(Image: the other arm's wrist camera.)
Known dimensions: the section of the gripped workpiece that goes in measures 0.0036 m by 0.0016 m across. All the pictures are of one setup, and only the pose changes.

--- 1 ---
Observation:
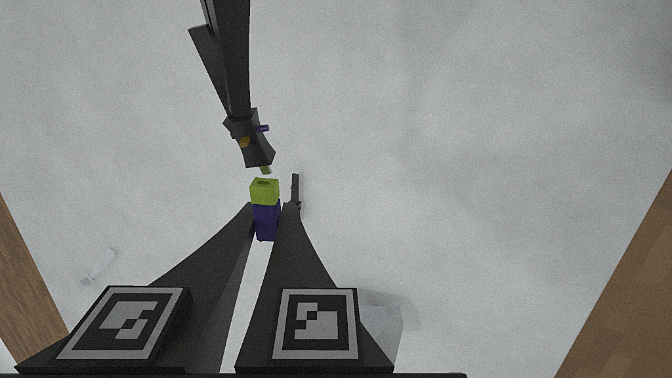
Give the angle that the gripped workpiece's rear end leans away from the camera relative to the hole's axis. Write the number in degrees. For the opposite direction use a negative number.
-5

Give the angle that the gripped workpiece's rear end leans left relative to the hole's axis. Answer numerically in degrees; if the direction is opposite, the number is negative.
16

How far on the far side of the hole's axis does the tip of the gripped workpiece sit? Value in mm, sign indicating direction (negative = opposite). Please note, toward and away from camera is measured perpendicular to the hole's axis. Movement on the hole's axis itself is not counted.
5
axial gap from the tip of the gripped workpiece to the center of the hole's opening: 1 mm

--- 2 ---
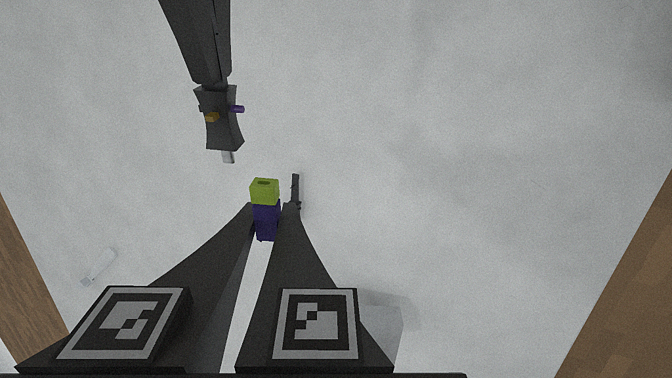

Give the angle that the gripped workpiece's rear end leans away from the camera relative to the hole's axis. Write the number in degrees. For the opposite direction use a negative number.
0

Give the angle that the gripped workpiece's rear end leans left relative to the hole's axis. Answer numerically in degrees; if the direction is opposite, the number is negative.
0

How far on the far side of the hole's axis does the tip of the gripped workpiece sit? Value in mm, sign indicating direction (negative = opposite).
0
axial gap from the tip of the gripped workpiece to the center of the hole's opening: 9 mm

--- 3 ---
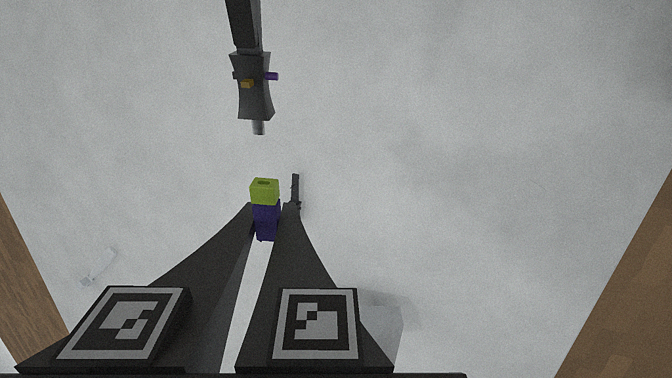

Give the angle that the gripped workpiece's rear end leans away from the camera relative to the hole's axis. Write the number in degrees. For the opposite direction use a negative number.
0

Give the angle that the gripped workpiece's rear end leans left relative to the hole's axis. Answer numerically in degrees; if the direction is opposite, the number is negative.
0

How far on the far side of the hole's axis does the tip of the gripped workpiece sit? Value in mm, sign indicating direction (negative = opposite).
0
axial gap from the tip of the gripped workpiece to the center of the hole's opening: 16 mm

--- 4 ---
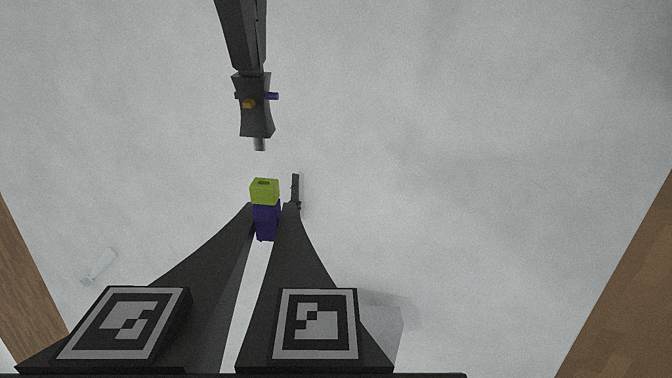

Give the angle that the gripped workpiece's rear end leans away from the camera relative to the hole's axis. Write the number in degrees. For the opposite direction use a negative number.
0

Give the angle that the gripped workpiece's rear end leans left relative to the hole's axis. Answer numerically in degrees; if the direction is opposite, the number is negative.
0

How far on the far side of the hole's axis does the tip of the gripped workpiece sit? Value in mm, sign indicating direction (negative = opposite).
0
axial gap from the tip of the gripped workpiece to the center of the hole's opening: 11 mm

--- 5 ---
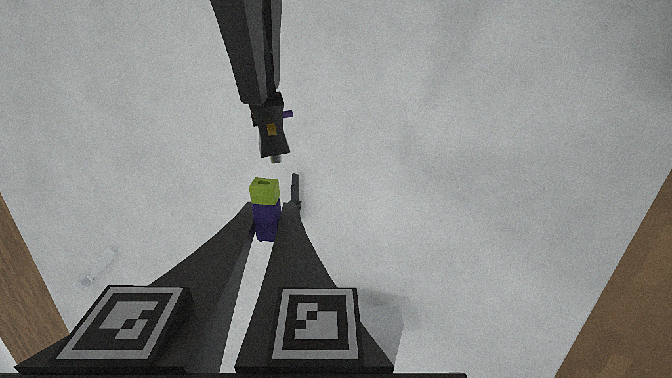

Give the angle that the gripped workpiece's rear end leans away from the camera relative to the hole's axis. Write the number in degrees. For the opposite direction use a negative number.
-13

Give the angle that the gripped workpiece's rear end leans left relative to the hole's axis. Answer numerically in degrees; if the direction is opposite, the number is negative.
4

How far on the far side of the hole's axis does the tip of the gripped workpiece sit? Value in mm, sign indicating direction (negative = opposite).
1
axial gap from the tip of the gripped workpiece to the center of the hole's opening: 6 mm

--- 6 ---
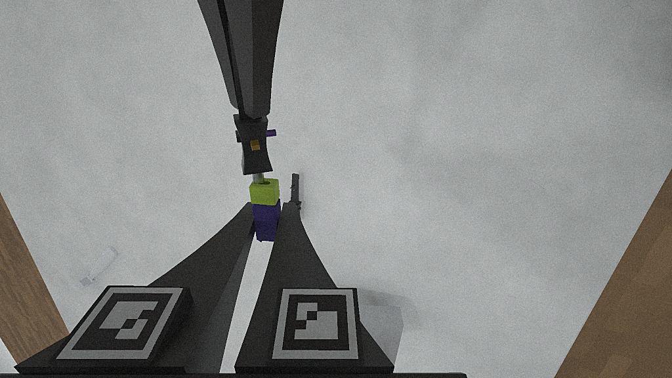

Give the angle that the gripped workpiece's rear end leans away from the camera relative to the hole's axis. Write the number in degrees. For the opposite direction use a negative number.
-2

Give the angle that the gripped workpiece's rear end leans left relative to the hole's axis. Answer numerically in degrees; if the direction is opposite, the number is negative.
0
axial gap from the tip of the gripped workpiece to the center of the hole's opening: 0 mm

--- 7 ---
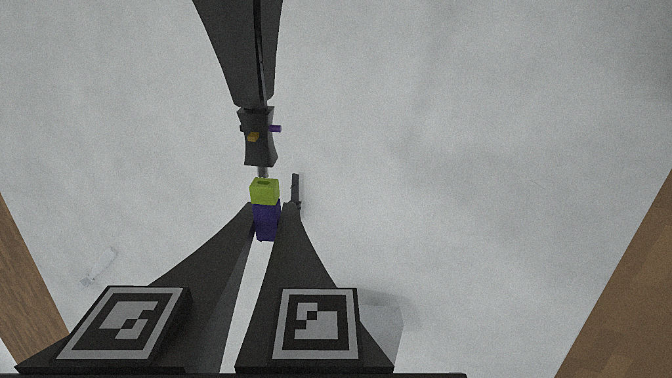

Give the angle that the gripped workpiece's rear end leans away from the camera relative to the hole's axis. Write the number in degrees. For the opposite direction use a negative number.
0

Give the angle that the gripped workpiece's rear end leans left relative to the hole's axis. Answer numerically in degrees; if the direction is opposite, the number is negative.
0

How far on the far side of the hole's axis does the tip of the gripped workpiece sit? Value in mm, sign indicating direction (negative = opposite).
0
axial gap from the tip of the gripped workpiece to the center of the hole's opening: 2 mm

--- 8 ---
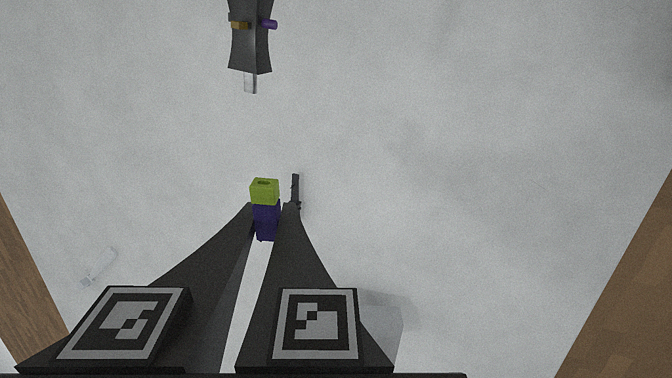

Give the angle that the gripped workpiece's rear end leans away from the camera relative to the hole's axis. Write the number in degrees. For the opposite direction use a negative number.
2

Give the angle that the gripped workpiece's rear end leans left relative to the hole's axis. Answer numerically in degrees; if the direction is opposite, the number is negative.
-7

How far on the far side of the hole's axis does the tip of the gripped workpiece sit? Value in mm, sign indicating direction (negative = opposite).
-2
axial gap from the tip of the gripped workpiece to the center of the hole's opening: 29 mm
